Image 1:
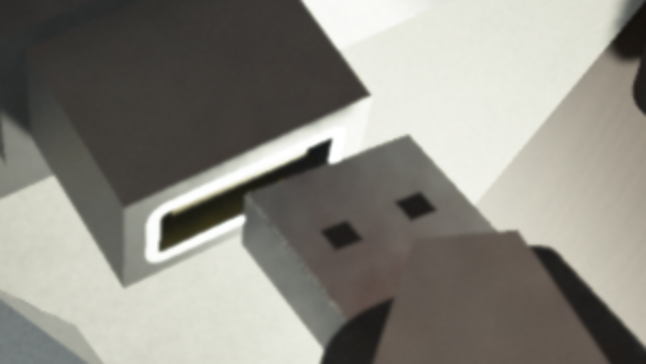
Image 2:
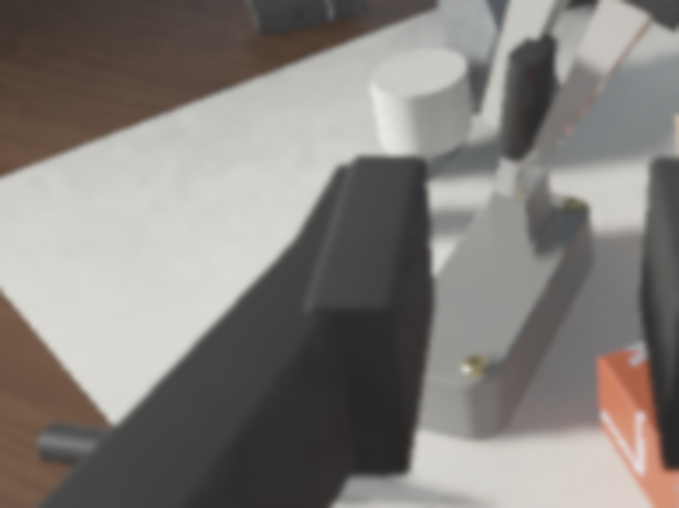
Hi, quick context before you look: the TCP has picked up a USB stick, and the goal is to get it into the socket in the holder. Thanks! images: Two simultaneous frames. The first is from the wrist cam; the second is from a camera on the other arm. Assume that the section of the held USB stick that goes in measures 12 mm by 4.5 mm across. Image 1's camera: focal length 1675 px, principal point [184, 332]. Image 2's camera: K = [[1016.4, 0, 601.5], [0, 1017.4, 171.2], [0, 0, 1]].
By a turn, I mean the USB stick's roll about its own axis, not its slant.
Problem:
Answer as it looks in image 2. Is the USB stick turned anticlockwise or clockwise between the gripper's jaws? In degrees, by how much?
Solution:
Clockwise, 6°

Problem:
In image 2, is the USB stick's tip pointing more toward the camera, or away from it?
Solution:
Away

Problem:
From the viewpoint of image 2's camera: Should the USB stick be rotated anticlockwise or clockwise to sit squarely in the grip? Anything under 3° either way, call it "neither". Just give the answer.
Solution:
Anticlockwise

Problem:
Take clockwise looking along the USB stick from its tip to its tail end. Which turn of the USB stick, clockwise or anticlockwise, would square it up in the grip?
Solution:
Clockwise

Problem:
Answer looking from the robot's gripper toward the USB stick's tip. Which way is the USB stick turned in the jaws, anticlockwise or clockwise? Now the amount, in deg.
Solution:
Clockwise, 6°
